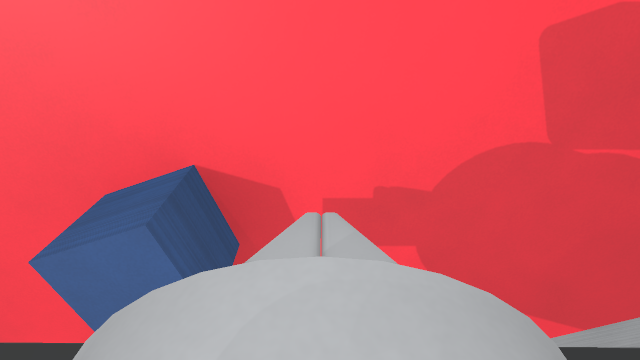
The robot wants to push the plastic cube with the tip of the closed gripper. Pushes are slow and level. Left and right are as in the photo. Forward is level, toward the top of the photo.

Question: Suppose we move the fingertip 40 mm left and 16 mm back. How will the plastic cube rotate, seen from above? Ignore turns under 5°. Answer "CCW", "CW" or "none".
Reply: none
